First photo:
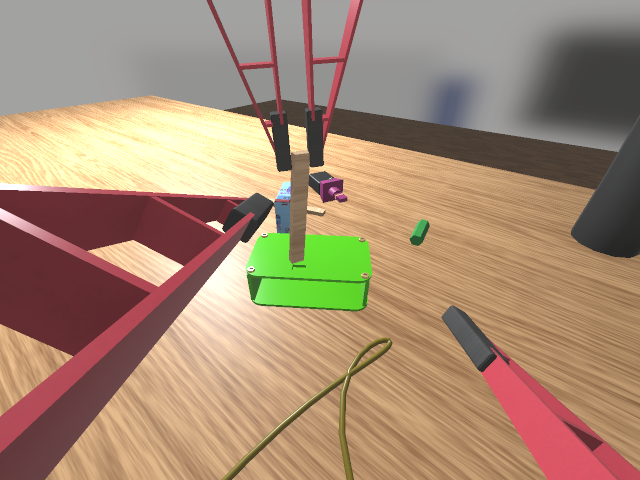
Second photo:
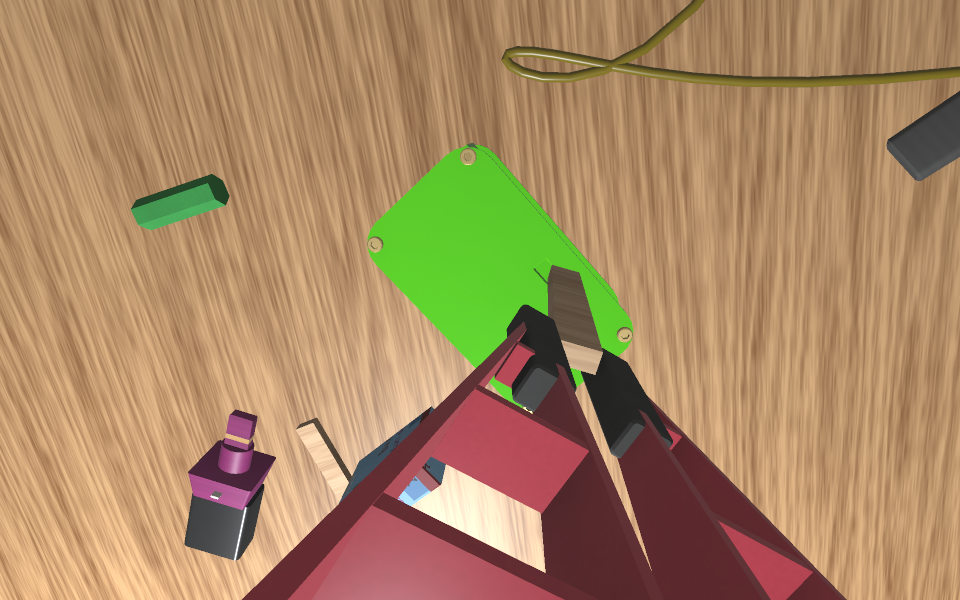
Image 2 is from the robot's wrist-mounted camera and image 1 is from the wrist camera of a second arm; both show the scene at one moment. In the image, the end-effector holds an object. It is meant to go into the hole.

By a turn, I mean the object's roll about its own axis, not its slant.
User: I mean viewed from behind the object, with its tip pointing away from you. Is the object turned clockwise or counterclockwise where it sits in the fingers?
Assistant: Counterclockwise
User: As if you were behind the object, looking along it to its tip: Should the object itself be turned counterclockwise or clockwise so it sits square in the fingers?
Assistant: Clockwise
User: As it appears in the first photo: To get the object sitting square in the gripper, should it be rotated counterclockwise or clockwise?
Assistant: Clockwise
